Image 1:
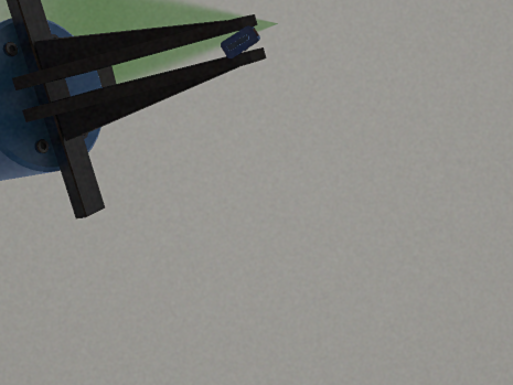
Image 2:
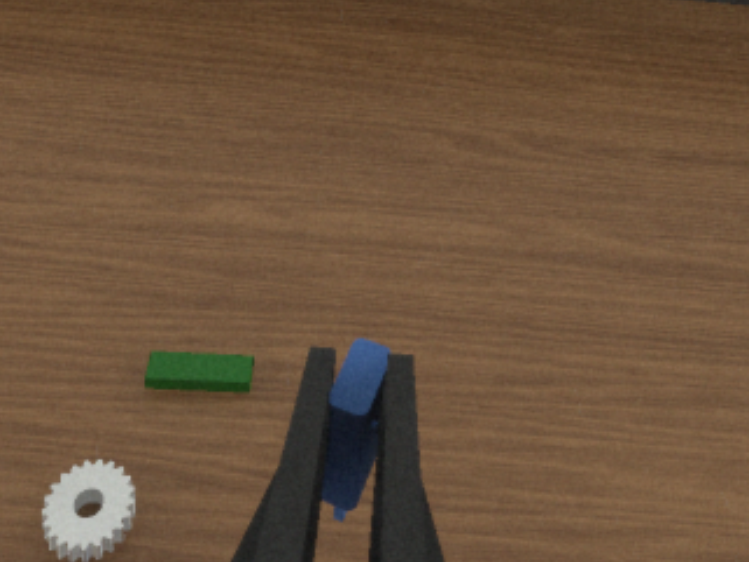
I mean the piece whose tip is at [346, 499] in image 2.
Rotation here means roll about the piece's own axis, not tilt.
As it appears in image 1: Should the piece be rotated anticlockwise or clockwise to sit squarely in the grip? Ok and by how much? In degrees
17 degrees clockwise

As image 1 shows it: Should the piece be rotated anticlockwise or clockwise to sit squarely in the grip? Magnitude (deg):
17 degrees clockwise

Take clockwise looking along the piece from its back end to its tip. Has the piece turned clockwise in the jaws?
Yes

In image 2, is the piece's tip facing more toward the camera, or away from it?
Away
